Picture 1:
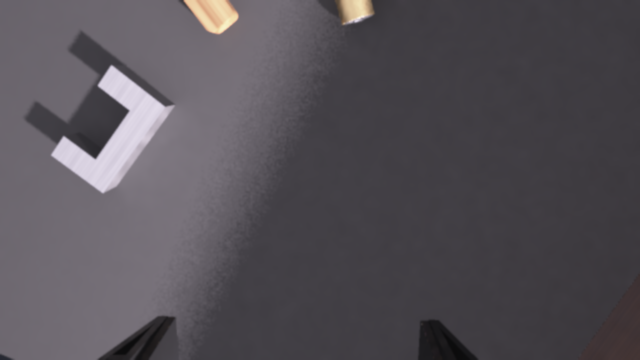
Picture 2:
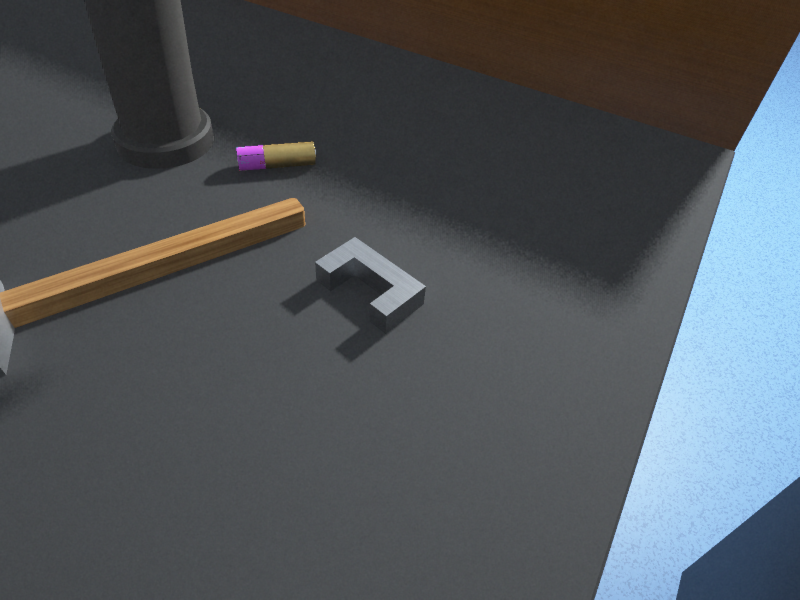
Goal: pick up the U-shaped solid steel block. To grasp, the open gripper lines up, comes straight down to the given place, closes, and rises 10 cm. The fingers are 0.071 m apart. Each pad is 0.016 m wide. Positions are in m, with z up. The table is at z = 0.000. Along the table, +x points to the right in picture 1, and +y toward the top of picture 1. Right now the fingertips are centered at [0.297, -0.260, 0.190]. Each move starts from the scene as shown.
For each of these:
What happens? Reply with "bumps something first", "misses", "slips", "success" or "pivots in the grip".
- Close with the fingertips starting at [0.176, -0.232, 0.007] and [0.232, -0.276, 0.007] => bumps something first
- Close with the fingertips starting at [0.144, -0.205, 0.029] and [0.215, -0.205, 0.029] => misses
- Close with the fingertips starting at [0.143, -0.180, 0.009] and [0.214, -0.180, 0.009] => slips
